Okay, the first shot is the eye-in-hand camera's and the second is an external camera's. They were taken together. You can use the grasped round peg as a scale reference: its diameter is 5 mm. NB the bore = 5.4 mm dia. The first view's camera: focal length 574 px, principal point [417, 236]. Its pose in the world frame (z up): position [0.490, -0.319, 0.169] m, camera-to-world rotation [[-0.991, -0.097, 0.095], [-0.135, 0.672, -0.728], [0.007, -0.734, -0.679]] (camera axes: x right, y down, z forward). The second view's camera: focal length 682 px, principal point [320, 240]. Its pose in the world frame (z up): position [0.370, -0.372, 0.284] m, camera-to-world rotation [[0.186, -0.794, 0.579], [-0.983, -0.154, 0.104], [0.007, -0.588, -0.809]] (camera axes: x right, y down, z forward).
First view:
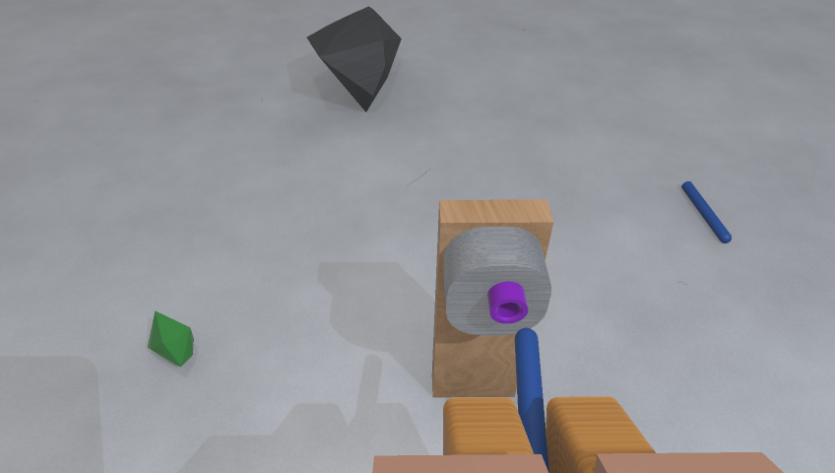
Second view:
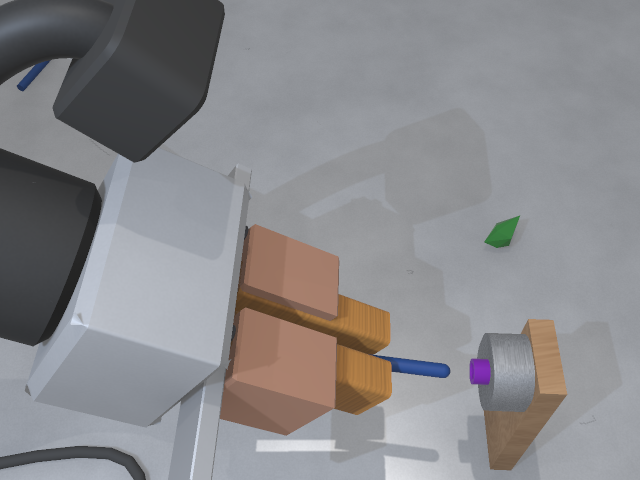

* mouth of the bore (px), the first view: [509, 311]
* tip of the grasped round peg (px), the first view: [525, 330]
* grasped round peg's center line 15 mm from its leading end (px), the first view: [529, 391]
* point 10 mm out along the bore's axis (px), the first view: [514, 347]
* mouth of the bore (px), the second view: [471, 371]
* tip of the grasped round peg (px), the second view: [450, 371]
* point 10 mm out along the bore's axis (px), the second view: [442, 370]
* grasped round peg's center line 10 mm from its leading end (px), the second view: [420, 368]
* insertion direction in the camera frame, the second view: [1.00, 0.03, -0.02]
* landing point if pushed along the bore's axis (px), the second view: [474, 372]
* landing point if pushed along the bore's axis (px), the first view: [520, 301]
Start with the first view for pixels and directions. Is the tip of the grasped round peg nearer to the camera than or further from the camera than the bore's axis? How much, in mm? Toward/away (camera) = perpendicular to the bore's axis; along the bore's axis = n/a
3.0 mm nearer
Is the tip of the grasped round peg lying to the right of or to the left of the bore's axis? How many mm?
2.9 mm right
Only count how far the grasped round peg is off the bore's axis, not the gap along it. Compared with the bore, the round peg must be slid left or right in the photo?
Left
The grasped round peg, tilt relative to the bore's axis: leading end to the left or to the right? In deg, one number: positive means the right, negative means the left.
6
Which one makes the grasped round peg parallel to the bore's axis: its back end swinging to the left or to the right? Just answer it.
right
